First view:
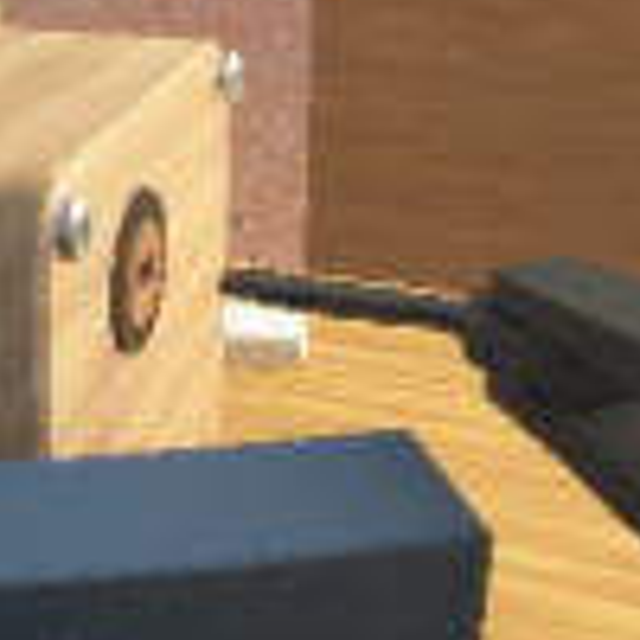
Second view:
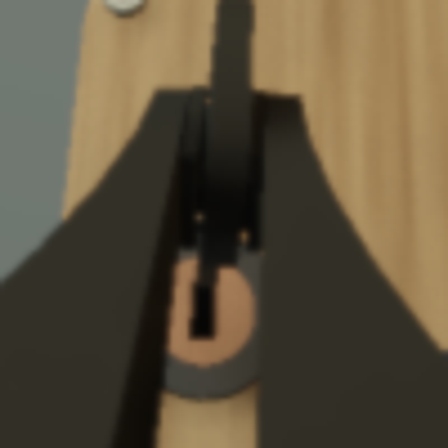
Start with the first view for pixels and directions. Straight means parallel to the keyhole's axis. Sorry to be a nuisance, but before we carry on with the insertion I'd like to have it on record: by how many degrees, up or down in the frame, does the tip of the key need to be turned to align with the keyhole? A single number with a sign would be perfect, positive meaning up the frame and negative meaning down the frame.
-3.7°
